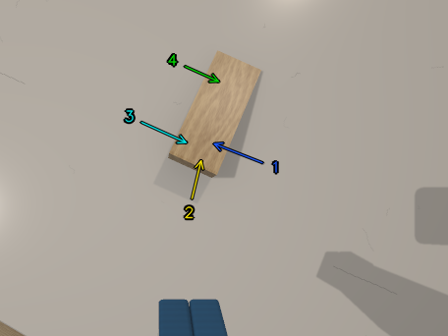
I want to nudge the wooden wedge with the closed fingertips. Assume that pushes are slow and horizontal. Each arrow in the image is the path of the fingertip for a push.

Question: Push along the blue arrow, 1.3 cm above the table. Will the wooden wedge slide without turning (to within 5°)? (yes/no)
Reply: no
